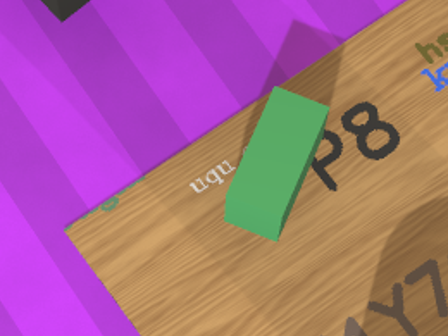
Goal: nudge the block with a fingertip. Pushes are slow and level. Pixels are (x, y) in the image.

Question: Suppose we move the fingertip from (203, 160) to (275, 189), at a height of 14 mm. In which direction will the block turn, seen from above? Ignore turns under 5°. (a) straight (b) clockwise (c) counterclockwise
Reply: c

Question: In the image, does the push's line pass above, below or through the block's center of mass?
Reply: Below it

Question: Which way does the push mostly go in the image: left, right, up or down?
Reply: right
